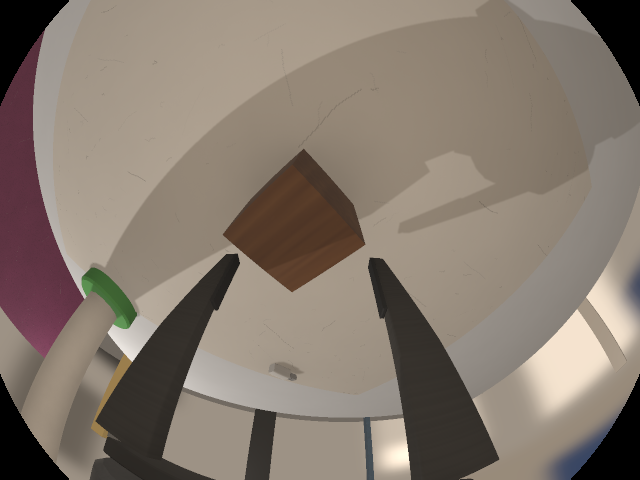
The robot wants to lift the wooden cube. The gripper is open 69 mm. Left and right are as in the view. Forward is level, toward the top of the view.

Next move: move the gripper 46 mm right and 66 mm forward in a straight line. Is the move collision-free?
No
